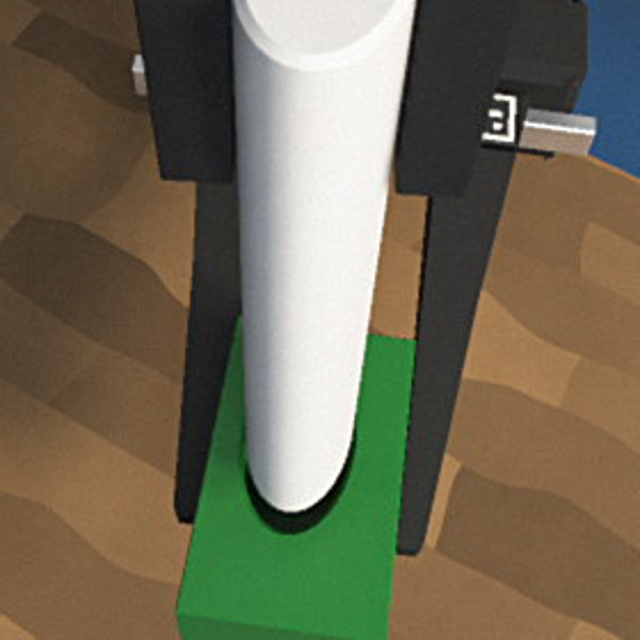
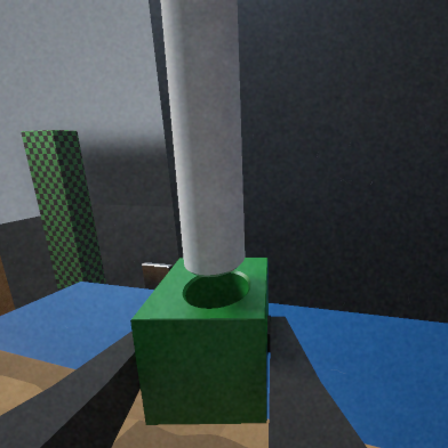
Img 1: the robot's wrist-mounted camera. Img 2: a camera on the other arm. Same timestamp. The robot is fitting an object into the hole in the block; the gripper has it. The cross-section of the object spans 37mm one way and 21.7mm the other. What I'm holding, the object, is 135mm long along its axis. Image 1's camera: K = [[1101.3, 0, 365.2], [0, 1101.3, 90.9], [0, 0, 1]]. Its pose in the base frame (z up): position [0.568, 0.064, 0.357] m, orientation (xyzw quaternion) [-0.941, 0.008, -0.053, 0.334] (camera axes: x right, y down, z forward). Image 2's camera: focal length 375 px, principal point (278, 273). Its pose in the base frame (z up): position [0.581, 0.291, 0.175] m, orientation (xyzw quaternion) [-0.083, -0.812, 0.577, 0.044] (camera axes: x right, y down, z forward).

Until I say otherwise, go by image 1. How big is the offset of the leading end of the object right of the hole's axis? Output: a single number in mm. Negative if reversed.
0.3

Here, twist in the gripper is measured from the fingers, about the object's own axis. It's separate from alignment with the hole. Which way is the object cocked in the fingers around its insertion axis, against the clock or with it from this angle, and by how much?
With the clock, 5°

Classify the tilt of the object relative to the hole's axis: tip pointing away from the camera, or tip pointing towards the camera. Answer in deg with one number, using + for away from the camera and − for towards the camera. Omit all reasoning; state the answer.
-1

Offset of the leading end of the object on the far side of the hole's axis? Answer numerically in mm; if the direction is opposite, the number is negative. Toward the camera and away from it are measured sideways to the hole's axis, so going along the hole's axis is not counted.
-0.6

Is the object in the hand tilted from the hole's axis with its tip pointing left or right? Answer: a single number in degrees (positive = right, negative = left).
0
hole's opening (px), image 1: (298, 439)
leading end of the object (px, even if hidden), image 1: (300, 424)
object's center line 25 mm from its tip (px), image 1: (303, 371)
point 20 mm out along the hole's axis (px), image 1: (300, 401)
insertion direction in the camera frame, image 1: [-0.07, 0.63, 0.77]
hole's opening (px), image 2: (217, 286)
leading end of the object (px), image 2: (215, 261)
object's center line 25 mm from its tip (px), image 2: (211, 193)
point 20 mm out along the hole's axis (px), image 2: (214, 234)
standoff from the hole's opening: 9.9 mm
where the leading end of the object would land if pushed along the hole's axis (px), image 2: (217, 285)
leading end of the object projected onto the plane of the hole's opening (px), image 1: (299, 442)

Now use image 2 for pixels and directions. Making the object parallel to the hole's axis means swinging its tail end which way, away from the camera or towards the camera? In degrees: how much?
1 degree away

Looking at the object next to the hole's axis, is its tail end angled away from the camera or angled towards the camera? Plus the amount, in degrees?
1 degree towards

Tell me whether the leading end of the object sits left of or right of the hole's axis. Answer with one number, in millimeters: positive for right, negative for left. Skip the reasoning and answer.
-0.2
